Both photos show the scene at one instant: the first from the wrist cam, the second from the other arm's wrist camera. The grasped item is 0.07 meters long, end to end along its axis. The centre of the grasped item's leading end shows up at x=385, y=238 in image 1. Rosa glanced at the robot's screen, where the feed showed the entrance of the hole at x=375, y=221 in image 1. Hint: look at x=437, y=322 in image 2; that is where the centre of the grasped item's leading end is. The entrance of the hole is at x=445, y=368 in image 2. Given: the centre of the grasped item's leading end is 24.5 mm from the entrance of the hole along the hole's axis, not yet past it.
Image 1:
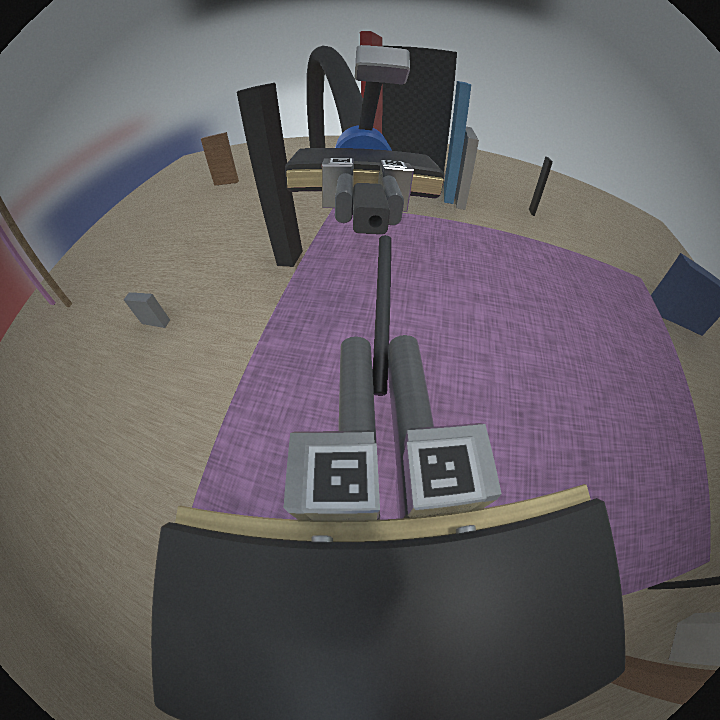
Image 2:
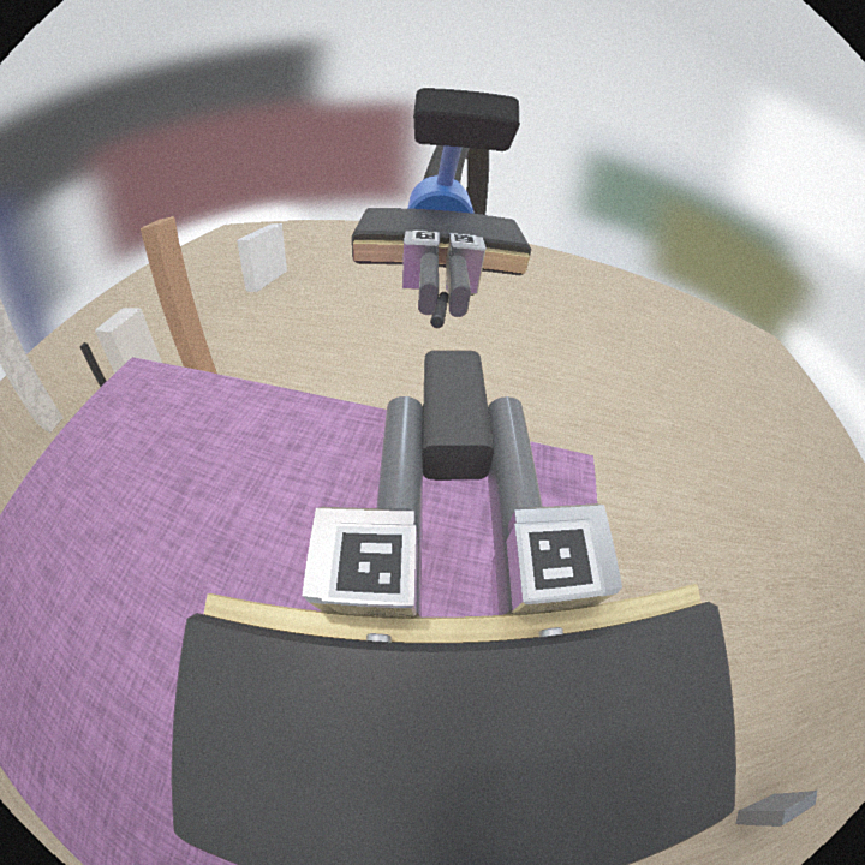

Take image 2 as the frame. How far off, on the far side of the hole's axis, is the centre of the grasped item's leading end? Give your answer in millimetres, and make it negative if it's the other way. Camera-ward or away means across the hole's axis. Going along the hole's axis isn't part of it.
-3.2
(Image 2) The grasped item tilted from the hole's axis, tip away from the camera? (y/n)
No
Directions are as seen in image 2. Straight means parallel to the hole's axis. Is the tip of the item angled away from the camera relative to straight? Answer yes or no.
no
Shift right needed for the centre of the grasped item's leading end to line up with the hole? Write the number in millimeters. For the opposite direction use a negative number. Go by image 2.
2.6
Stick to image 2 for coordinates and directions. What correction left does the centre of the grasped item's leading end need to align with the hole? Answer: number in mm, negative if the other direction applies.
-2.6
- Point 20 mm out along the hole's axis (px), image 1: x=378, y=239
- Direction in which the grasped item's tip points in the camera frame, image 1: [0.06, -0.95, 0.30]
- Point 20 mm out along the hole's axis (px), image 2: x=444, y=335
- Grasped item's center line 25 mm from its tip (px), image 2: x=440, y=310
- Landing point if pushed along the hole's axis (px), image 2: x=437, y=361
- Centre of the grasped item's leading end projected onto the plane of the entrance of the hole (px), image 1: x=381, y=216
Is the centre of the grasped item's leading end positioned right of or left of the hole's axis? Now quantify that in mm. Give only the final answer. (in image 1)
3.4 mm right
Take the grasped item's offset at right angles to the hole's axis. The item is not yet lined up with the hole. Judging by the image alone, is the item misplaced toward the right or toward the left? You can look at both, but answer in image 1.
Toward the right
